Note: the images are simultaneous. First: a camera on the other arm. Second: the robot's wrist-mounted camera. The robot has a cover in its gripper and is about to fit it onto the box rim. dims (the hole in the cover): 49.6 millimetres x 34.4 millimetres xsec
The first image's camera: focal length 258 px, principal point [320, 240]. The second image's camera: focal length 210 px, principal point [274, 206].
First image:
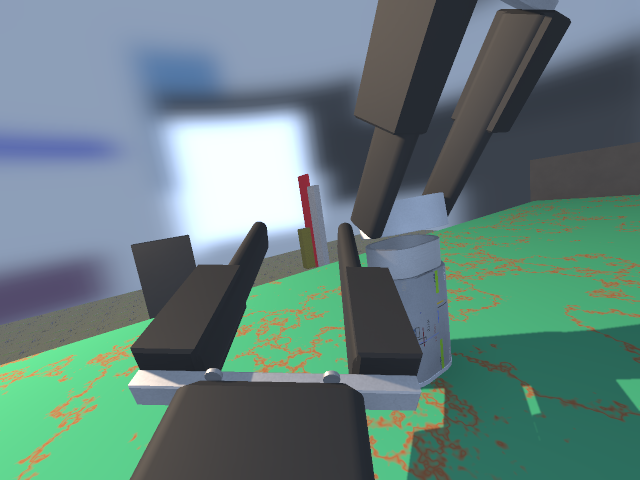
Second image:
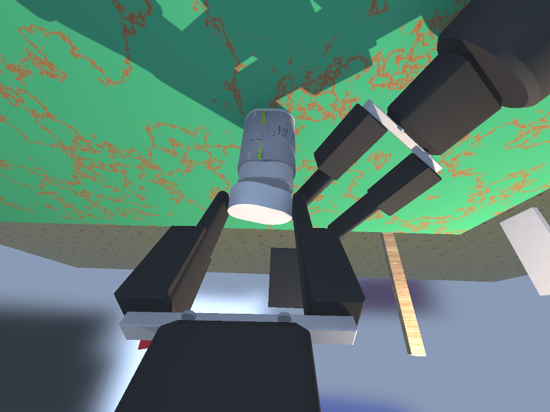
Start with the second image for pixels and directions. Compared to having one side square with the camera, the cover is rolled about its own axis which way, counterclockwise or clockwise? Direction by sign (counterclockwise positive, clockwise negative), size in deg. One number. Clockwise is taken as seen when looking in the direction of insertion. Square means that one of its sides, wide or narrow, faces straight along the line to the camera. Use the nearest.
-21

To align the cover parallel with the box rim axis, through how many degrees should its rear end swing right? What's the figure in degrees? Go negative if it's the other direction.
+1

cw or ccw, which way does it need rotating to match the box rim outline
ccw

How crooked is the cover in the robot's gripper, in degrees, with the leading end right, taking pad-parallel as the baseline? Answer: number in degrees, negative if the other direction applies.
+2

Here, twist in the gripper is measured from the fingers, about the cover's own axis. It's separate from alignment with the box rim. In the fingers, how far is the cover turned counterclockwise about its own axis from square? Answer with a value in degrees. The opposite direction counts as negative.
-27

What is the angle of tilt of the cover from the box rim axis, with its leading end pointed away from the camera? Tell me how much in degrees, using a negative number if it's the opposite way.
-8

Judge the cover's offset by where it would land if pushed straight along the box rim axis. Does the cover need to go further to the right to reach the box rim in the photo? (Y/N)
Y

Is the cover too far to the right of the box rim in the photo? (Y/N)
N
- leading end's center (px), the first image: [403, 231]
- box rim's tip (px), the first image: [401, 241]
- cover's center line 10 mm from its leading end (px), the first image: [400, 216]
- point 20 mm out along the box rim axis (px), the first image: [399, 210]
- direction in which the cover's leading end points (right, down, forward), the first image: [0.19, 0.98, 0.03]
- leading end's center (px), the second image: [262, 194]
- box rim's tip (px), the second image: [265, 188]
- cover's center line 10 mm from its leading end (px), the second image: [261, 205]
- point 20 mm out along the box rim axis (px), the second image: [263, 208]
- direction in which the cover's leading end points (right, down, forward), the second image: [0.06, -0.92, 0.39]
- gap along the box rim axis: 6.2 mm
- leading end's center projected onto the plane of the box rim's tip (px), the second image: [262, 189]
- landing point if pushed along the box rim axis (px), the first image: [404, 240]

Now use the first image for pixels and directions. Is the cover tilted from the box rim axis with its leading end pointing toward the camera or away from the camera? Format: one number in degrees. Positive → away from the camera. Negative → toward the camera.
-6

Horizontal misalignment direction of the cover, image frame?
right

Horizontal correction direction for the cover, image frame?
left
